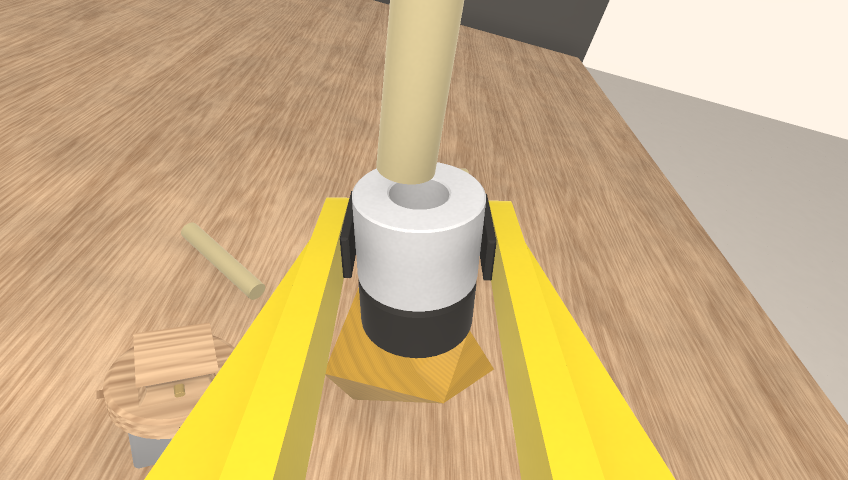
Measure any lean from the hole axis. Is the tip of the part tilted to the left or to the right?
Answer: The tip is tilted to the left.

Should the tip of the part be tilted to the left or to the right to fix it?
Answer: The tip should be tilted to the right.

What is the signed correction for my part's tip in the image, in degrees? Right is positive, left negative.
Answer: 6°

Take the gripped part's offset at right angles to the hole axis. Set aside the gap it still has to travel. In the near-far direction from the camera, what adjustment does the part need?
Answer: Move it nearer the camera.

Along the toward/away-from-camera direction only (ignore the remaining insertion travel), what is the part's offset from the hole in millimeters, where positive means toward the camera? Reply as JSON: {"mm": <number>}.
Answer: {"mm": -3.0}

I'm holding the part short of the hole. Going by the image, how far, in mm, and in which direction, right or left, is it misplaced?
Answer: 2.6 mm, left

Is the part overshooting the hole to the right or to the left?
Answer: left

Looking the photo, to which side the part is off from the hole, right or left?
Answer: Left
